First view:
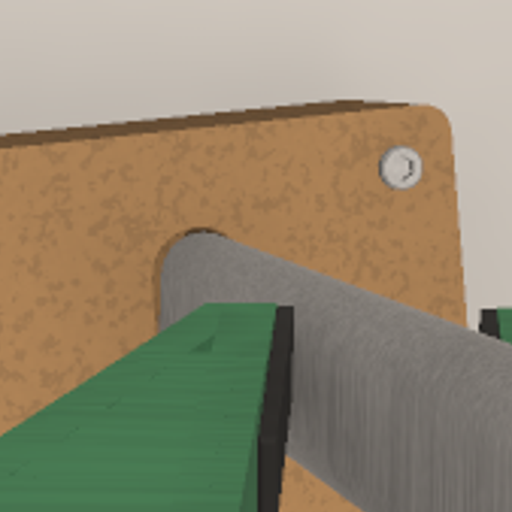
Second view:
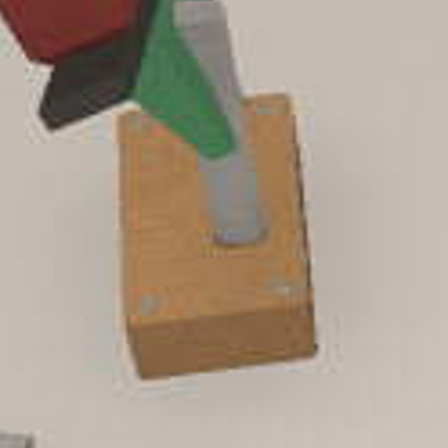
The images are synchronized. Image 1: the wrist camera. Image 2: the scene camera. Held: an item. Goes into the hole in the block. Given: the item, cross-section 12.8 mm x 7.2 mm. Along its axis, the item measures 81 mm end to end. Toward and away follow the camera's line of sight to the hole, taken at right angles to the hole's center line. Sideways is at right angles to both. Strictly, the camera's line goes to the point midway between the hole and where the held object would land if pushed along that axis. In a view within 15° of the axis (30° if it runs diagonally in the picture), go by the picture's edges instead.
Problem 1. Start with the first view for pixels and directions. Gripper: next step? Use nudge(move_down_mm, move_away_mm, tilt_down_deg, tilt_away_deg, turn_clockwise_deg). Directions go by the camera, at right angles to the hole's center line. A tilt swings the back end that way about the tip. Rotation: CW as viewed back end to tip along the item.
nudge(0.0, 0.1, 0, 0, -6)
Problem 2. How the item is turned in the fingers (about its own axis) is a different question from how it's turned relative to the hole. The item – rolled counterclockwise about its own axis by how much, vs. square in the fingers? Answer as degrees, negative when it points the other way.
0
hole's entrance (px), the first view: (201, 305)
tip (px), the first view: (201, 305)
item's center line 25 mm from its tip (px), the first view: (281, 349)
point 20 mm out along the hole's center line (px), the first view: (262, 339)
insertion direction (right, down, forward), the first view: [-0.39, 0.04, 0.92]
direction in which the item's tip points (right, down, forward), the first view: [-0.39, 0.04, 0.92]
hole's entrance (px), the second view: (239, 233)
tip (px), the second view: (239, 231)
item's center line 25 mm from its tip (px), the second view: (227, 168)
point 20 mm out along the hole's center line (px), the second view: (229, 182)
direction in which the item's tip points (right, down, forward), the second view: [0.00, 0.67, 0.74]
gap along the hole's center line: 0.3 mm
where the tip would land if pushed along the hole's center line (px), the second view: (240, 232)
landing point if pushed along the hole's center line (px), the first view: (200, 305)
